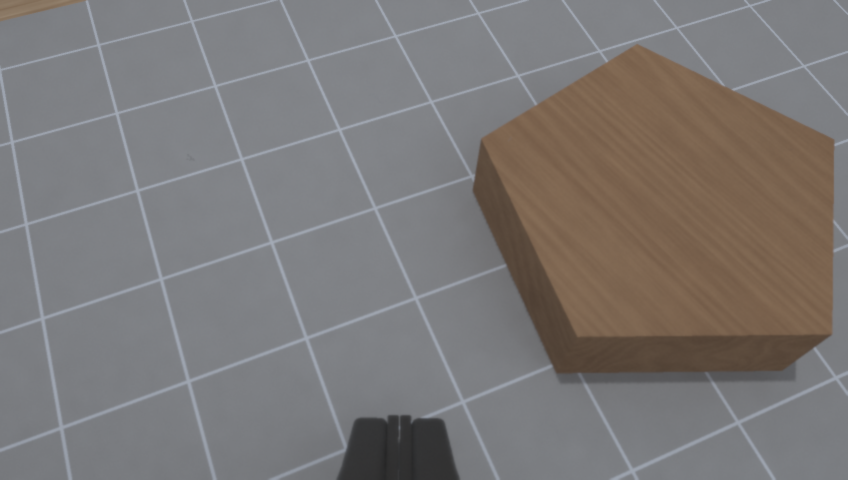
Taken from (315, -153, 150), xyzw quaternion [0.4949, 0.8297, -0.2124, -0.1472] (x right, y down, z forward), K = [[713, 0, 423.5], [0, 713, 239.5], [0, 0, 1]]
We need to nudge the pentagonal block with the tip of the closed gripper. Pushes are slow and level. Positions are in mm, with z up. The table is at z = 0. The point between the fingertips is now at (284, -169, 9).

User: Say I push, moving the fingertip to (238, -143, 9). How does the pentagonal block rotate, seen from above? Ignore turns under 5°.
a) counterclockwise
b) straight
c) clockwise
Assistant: a
